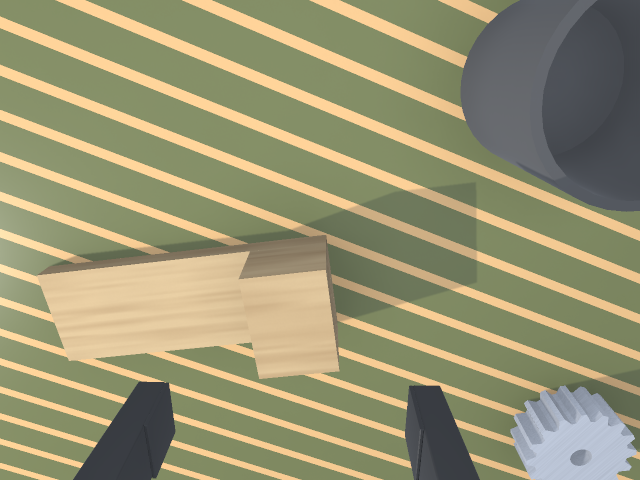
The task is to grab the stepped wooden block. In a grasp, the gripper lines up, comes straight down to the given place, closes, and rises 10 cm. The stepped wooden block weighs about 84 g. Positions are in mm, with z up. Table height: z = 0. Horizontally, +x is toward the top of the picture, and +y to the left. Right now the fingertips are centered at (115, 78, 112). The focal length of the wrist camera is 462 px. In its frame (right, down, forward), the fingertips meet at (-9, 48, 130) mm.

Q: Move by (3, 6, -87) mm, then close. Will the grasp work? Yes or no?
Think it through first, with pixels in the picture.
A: Open fingertips: (218, 269) and (363, 271)
Their height above the table: 25 mm
Way in: clear.
The fingers overlap it by 17 mm from their tips.
Width at the pads: 38 mm
Once gripped, the pads press on it head-on.
Weight: about 84 g
Center of mass: (232, 303), 38 mm horizontally from the middle of where it's gripped
The pads can hold that.
Answer: Yes

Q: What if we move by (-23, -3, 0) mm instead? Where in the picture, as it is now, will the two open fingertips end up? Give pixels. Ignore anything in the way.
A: (191, 469) and (411, 473)

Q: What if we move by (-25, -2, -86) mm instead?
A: (239, 324) and (377, 325)

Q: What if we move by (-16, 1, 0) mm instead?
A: (175, 449) and (400, 453)

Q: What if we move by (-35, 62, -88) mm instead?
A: (110, 339) and (244, 340)
